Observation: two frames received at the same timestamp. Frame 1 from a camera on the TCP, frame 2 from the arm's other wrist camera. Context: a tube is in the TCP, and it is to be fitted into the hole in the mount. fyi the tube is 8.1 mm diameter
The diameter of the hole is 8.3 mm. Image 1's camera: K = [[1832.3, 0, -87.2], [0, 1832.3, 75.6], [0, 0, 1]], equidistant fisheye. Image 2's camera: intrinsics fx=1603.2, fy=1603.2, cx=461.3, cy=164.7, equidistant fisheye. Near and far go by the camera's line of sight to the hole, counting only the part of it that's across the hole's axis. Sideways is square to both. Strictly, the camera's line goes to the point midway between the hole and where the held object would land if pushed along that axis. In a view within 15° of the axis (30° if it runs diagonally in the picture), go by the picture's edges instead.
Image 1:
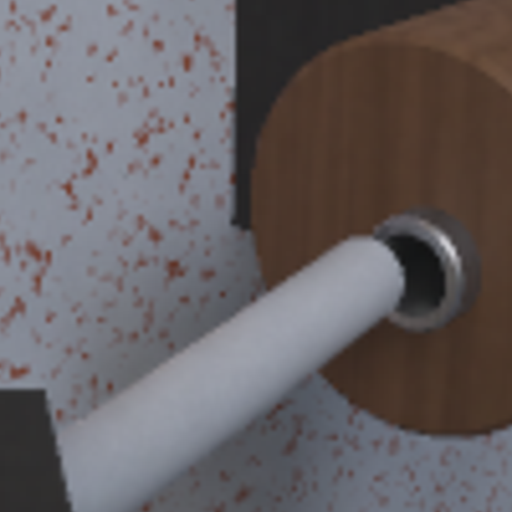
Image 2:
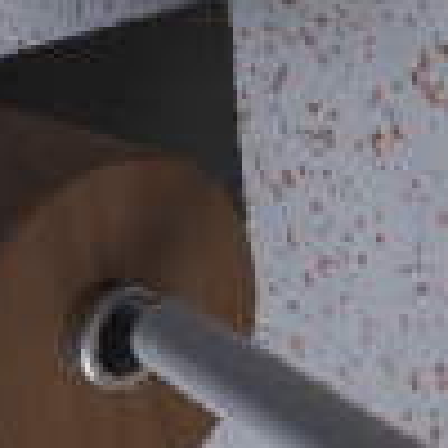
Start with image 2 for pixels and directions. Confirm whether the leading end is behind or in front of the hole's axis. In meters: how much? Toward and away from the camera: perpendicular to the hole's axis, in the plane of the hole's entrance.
Behind, 0.0025 m

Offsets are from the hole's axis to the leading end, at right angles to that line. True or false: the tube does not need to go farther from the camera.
True

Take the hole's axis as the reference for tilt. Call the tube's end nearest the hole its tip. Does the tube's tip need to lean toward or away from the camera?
It needs to lean toward the camera.

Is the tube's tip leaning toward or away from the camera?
It's leaning away from the camera.

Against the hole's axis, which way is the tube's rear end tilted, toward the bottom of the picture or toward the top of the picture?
Down
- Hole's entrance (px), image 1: (409, 275)
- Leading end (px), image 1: (364, 277)
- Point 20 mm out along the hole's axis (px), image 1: (284, 340)
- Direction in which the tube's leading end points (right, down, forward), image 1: [0.61, -0.22, 0.76]
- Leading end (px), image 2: (165, 333)
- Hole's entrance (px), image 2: (126, 340)
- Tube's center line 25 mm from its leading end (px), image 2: (297, 418)
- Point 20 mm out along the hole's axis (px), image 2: (252, 394)
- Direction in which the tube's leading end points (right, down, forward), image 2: [-0.64, -0.24, 0.73]
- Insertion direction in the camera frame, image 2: [-0.76, -0.19, 0.63]
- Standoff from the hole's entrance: 0.0025 m
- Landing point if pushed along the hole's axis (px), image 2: (151, 327)
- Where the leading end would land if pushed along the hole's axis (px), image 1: (379, 270)

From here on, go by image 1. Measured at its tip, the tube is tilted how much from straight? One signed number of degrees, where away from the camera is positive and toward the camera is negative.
+8°

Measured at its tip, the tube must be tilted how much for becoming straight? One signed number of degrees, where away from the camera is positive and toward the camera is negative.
-8°

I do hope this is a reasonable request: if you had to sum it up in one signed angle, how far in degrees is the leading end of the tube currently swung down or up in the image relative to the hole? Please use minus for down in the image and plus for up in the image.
+5°

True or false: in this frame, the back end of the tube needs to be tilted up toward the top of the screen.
True
